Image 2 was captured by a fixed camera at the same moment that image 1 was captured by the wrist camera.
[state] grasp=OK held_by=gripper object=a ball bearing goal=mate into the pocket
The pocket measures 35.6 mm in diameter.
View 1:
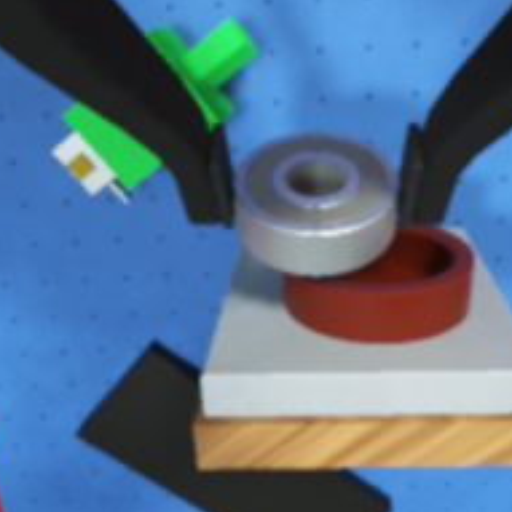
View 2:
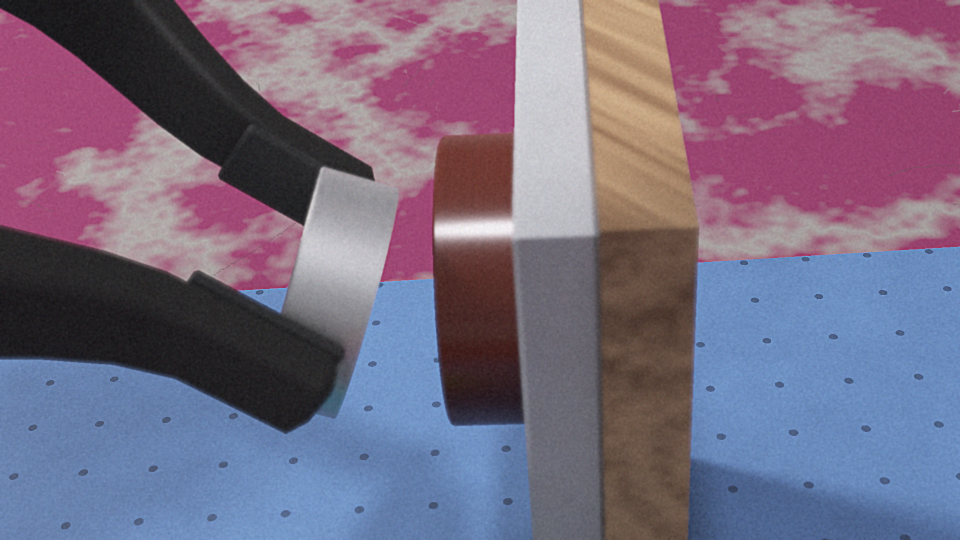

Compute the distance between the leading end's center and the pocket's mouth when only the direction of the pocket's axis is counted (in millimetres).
10.7

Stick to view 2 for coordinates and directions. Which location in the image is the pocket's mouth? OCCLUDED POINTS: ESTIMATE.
(448, 280)

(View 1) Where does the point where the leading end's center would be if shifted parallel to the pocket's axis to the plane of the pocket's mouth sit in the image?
(317, 263)

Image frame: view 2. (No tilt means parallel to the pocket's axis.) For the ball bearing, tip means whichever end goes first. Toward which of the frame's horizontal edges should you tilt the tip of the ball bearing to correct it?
Toward the top edge

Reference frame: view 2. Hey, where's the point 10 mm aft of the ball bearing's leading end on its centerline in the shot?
(298, 284)

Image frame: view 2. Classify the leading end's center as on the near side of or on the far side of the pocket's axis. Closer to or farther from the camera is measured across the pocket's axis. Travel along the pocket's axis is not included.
Near side

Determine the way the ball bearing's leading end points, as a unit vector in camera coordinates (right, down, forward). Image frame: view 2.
[0.95, 0.27, 0.14]

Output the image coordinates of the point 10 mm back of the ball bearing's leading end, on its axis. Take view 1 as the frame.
(316, 182)

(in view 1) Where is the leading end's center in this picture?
(316, 218)

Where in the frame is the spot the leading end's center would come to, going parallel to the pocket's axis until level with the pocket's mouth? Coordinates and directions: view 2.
(438, 300)

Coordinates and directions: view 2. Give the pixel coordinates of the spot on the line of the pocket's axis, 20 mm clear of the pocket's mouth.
(322, 285)

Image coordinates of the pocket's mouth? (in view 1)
(377, 250)

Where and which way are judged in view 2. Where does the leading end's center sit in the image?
(365, 302)

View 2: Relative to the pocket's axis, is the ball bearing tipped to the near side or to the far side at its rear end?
Near side

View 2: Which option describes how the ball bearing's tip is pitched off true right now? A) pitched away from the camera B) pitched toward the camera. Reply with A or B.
A

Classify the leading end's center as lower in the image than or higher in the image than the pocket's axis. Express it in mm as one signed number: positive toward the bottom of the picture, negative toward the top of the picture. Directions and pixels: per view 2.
2.9

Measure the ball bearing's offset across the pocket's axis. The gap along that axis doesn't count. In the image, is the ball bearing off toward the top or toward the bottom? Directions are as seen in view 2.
Bottom

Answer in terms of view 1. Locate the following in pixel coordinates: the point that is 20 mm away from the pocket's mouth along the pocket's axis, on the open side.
(379, 168)
